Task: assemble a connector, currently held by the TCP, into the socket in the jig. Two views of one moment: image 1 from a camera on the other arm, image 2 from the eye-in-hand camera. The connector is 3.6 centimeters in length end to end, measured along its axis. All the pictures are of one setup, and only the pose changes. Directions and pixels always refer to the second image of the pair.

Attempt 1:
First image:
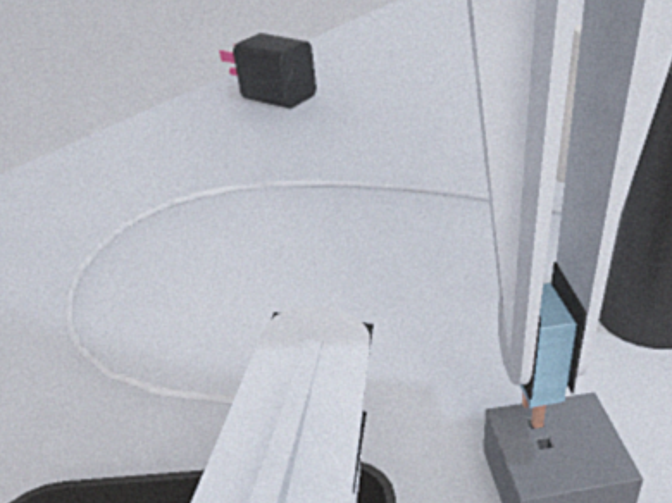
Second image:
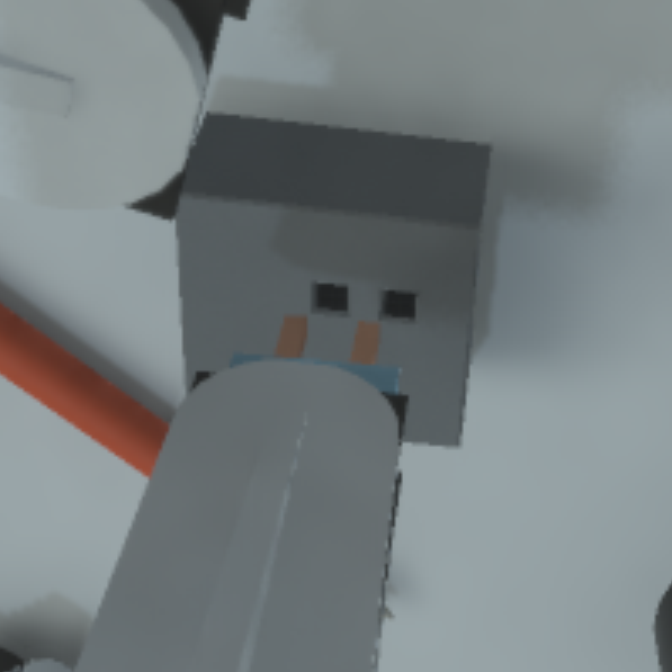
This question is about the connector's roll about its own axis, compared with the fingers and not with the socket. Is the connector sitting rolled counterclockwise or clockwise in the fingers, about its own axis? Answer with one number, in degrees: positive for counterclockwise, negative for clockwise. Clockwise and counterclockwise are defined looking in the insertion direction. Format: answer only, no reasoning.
2
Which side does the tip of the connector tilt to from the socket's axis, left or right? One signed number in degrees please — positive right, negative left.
0

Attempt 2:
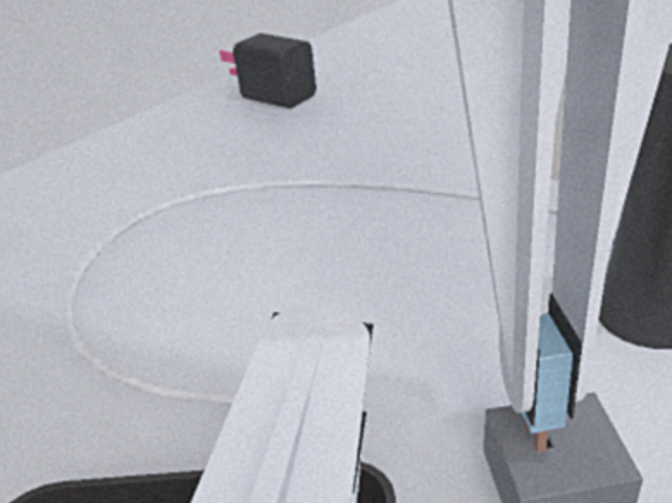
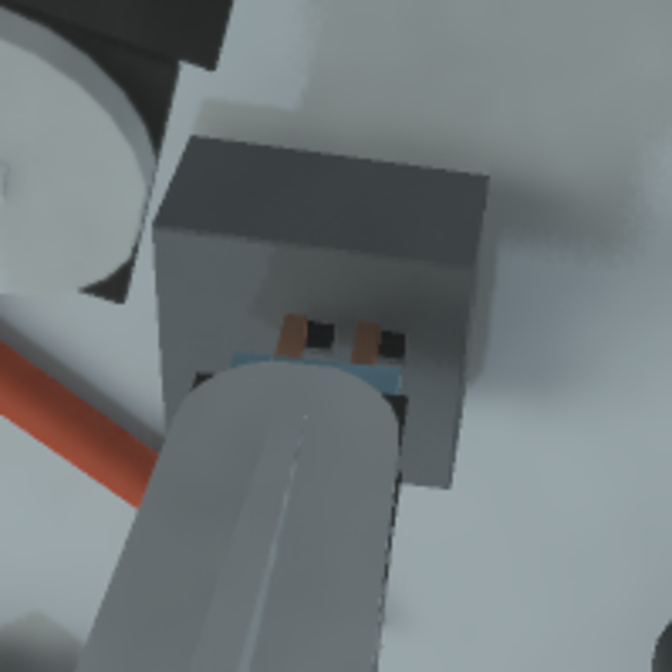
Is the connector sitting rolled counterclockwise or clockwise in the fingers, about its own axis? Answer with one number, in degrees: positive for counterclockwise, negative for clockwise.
1
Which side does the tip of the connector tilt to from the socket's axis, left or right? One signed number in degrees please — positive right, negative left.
-1
